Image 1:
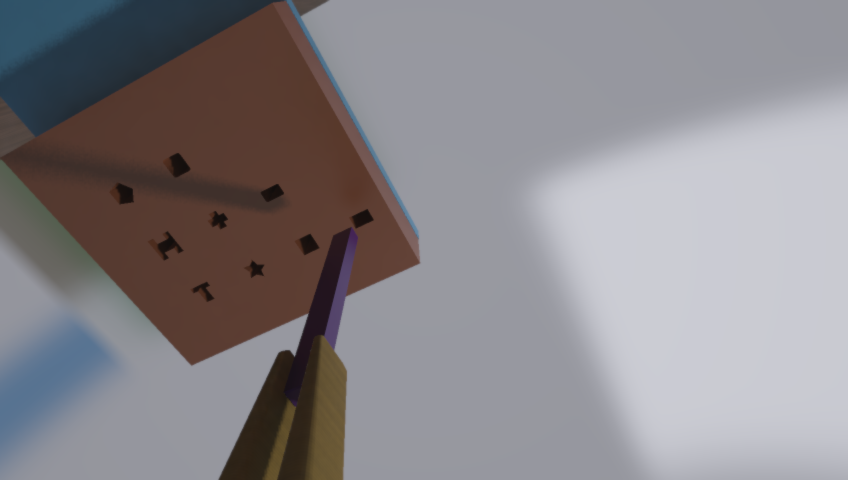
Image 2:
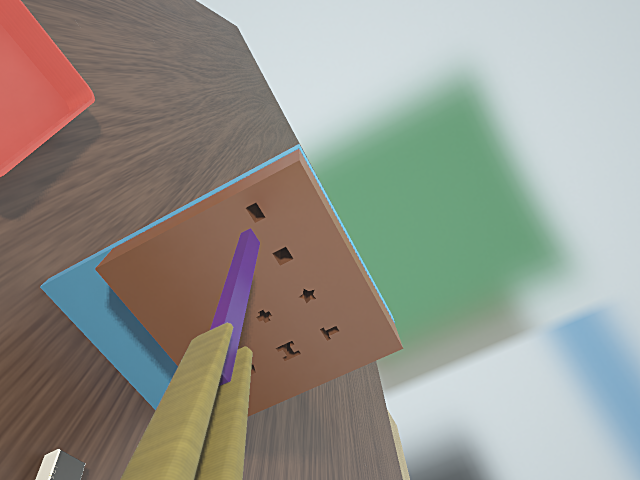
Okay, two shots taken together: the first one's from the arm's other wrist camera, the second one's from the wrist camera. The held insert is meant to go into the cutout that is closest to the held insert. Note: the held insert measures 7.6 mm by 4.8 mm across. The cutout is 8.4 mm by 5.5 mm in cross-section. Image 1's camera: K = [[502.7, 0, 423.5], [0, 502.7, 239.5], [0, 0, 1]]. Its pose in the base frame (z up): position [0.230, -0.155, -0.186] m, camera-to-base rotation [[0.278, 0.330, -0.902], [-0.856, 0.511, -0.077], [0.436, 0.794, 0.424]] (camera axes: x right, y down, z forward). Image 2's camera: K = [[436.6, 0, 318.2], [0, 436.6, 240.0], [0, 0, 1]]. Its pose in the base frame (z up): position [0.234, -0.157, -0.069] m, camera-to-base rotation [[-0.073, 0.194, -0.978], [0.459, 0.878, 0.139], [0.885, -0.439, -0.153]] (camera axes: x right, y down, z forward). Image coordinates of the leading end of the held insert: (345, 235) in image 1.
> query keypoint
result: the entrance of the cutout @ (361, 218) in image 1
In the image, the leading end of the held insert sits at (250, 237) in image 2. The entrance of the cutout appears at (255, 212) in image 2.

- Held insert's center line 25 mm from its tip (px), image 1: (337, 269)
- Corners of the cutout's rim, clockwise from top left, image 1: (348, 217), (367, 208), (374, 220), (355, 228)
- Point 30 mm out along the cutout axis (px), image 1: (356, 254)
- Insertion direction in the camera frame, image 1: [-0.05, -0.45, 0.89]
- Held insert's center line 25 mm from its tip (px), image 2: (243, 266)
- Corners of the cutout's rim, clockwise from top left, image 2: (245, 207), (256, 202), (265, 217), (255, 223)
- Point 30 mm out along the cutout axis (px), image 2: (249, 240)
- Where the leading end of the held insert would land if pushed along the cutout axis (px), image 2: (254, 222)
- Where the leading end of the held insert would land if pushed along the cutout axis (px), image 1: (349, 216)

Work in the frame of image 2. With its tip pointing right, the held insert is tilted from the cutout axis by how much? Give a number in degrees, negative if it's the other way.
1

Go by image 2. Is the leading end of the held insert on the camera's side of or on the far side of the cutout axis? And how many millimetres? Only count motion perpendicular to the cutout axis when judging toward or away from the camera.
4.7 mm to the far side

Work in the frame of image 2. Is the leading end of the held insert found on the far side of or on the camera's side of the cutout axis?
Far side

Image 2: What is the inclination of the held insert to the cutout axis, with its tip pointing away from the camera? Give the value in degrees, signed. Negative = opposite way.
-1

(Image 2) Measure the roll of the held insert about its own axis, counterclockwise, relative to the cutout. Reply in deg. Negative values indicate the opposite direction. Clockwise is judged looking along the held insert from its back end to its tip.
0
